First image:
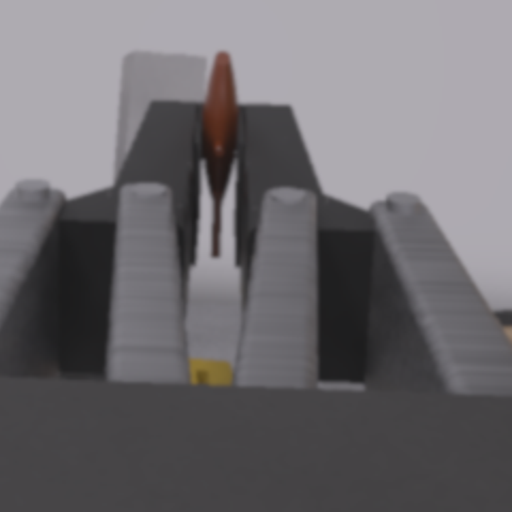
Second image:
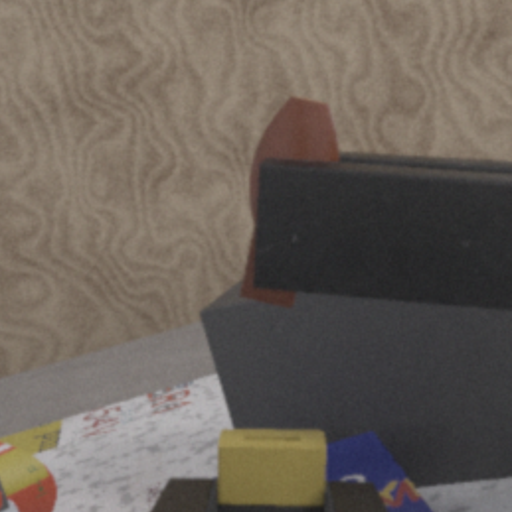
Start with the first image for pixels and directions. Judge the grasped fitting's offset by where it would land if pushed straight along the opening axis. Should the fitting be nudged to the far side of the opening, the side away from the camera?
No
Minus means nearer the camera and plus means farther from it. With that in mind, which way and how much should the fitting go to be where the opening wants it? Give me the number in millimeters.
-1.4 mm
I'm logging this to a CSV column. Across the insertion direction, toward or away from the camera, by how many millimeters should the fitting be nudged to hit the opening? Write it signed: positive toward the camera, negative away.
1.4
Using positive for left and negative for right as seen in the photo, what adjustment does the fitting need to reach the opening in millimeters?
-1.5 mm
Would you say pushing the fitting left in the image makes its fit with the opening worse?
Yes
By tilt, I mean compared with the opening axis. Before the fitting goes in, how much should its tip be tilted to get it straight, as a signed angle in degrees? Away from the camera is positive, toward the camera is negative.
-12°
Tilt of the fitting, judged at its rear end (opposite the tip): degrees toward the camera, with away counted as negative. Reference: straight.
12°
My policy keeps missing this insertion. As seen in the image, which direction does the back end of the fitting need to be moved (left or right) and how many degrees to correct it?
Right, 5 degrees
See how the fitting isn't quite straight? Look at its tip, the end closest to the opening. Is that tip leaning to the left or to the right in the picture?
Right
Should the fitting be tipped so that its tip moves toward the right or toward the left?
Its tip should move toward the left.
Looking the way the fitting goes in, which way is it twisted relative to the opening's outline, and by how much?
Clockwise, 5°
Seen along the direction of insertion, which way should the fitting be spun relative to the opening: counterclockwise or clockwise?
It should be spun counterclockwise.
